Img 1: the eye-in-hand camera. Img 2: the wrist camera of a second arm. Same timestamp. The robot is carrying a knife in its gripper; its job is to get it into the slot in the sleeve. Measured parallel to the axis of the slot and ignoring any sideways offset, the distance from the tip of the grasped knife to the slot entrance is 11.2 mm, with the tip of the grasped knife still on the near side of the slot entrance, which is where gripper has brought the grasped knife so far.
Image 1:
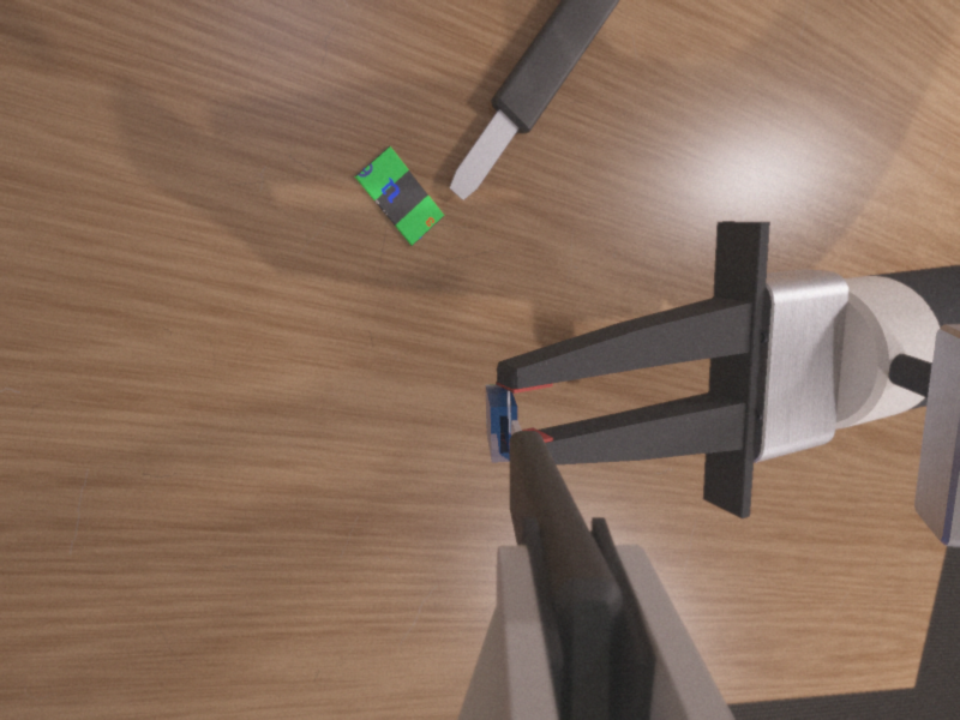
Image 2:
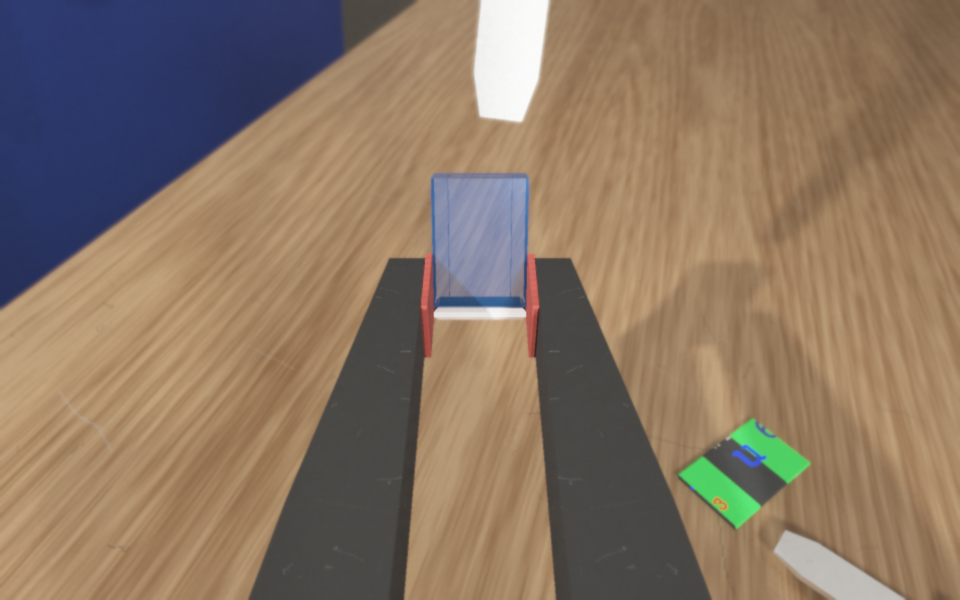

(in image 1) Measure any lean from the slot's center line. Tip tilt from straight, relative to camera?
6.6° away from the camera.
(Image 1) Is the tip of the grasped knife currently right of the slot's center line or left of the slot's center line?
Right
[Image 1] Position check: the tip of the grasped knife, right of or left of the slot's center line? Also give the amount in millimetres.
3 mm right
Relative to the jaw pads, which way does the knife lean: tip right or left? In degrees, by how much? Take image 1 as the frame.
0.2 degrees left
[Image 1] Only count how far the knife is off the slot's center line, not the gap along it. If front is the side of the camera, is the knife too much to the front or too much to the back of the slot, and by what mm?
Too much to the front, 4 mm.
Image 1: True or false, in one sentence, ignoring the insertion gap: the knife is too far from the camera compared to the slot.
False, it is not too far from the camera.
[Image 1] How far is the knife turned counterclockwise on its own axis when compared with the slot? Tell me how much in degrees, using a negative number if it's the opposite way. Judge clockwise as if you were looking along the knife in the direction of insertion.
-1.5
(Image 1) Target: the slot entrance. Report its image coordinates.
[504, 434]
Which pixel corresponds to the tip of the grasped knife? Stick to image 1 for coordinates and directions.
[512, 434]
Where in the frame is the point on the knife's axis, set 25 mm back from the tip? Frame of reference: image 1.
[519, 454]
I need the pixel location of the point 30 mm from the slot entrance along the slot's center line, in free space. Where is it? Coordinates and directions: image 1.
[513, 469]
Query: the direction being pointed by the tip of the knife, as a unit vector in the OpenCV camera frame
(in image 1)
[-0.03, -0.12, 0.99]
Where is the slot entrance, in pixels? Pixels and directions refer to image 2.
[480, 175]
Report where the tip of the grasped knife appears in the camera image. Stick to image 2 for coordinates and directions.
[500, 118]
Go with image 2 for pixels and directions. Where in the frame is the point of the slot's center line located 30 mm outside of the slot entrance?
[480, 15]
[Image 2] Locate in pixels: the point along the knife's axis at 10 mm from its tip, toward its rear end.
[507, 64]
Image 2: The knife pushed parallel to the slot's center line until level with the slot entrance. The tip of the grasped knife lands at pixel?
[500, 176]
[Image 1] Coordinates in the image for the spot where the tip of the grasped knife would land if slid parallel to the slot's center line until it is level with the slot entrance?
[509, 422]
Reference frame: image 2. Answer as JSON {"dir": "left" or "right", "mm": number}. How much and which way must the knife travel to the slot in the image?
{"dir": "left", "mm": 4}
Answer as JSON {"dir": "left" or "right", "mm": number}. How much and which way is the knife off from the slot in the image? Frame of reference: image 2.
{"dir": "right", "mm": 4}
